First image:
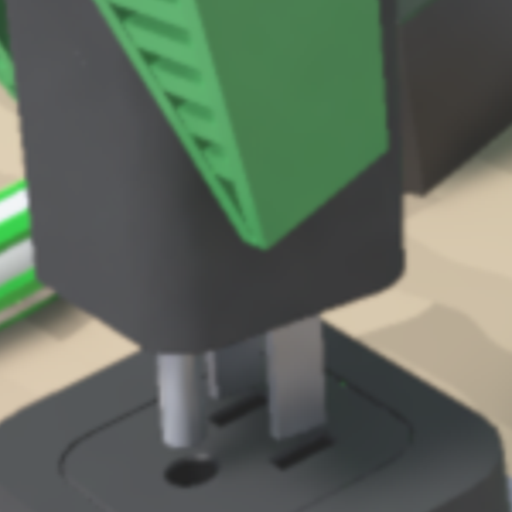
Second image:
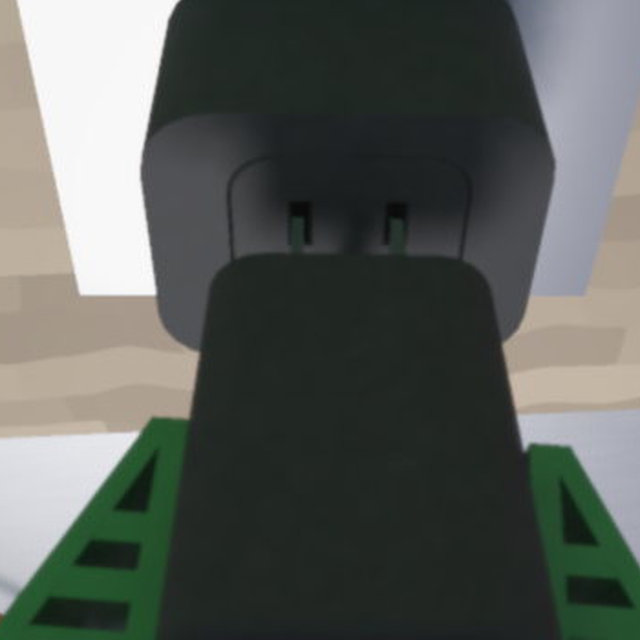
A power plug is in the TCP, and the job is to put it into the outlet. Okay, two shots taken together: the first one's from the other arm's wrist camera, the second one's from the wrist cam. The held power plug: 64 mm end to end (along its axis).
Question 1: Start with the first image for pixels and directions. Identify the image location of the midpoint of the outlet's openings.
(234, 448)
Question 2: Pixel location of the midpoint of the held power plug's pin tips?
(229, 425)
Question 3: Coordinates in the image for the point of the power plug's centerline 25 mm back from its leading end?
(215, 221)
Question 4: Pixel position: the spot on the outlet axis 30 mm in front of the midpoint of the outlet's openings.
(188, 218)
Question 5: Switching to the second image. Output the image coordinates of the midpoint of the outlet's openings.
(347, 251)
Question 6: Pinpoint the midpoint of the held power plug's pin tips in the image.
(345, 267)
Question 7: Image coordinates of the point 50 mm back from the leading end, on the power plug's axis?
(351, 597)
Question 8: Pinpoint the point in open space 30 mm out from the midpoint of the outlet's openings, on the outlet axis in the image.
(353, 437)
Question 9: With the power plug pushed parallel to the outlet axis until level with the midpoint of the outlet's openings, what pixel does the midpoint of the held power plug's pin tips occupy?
(345, 251)
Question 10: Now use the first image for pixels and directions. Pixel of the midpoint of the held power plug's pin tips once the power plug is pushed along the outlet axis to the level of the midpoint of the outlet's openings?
(233, 447)
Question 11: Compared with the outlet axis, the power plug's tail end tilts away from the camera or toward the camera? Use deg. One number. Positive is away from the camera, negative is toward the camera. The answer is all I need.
5
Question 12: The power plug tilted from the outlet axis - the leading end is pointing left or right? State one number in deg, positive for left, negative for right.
7
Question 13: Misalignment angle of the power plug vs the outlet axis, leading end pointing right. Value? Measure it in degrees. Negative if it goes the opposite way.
-7
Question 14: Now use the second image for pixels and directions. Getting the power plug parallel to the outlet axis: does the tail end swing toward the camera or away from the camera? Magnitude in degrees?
Away, 8 deg
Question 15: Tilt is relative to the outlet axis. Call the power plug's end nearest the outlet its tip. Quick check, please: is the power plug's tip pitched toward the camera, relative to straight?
No
